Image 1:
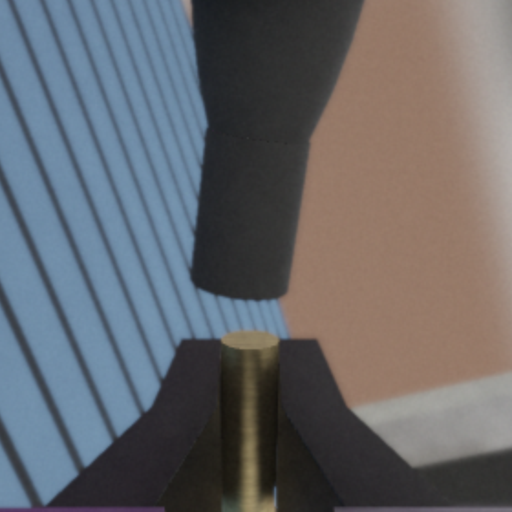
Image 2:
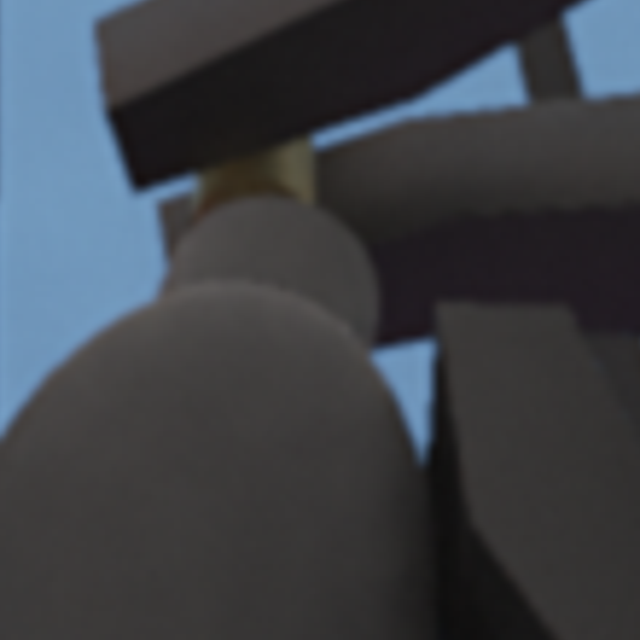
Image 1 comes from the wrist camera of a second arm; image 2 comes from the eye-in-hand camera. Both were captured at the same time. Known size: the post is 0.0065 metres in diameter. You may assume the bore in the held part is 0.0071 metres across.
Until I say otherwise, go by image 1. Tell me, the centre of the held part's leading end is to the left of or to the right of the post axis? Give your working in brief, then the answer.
Leading end at x=238, y=286, post at x=250, y=339
Gap along the axis ≈ 6.3 mm
Pushed straight on, it lands at x=238, y=341
Its miss has a component of 11.5 px to the left
Scale that way ≈ 8.94 px/mm
Offset = 11.5 / 8.94 = 1.3 mm
Answer: left

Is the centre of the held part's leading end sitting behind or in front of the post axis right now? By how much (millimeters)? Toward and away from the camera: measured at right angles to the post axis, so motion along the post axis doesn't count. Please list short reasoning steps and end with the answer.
Image 1: leading end at x=238, y=286, post at x=250, y=339
Image 2: leading end at x=270, y=300, post at x=251, y=236
Let g be the gap along the axis, d the offset away from image 1's camera, and s the offset to the right in image 1
s ≈ -1.3 mm
In image 1 it looks 5.7 mm out along the axis: 0.94 g + 0.34 d = 5.7
In image 2 it looks 1.2 mm across the axis (right is positive): -0.93 d - 0.36 s = 1.2
Solving: g = 6.3 mm, d = -0.8 mm
Answer: 0.8 mm in front
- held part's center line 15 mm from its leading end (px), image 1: x=257, y=143
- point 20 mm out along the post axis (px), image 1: x=252, y=155
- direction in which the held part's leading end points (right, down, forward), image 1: [-0.13, 0.91, 0.39]
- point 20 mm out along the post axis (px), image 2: x=240, y=395
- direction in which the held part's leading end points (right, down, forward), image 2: [0.11, -0.36, 0.93]
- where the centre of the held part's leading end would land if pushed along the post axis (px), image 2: x=272, y=254
